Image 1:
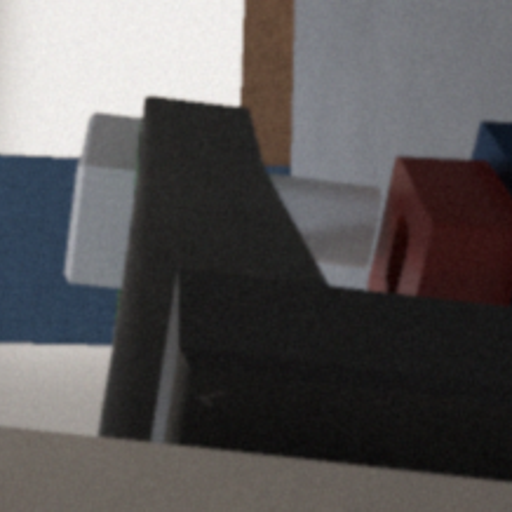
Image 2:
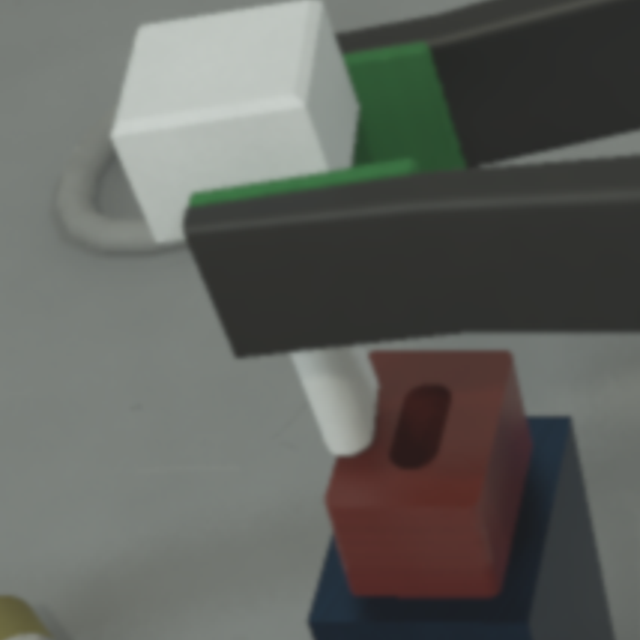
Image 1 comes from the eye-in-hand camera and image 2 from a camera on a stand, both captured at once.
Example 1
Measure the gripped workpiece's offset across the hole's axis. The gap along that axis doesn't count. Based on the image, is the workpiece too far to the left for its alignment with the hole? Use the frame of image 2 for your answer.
Yes

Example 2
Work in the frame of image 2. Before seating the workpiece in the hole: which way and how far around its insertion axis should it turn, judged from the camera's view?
clockwise 8°

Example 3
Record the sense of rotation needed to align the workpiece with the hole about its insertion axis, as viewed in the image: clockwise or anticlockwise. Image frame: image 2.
clockwise

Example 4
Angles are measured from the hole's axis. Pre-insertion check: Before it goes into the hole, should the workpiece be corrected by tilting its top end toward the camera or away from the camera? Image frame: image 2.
Its top end should be tilted 4° toward the camera.

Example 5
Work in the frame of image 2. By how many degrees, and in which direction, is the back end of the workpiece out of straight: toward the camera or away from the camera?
4°, away from the camera

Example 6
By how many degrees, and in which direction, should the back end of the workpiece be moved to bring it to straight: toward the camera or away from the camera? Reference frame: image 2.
4°, toward the camera

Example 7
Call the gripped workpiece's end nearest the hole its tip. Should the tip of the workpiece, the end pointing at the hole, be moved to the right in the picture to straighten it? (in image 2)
No

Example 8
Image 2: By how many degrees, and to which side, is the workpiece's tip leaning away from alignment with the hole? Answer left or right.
4 degrees, right

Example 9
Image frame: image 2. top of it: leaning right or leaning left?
left

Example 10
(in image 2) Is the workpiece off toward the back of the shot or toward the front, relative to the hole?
Toward the back

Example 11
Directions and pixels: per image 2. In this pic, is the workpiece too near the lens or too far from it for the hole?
Too far
